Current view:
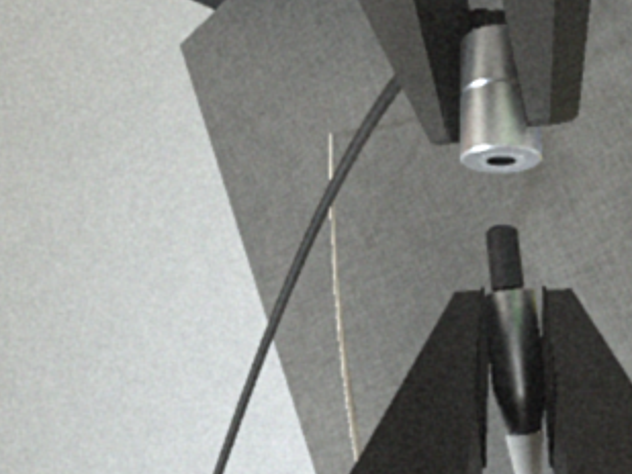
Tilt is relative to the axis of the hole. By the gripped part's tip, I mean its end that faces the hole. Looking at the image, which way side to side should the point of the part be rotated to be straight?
Right
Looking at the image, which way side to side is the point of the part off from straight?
Left
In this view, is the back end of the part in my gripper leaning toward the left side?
No
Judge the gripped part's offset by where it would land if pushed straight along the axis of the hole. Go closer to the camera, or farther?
Farther.
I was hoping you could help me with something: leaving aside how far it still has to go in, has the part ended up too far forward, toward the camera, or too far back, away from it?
forward
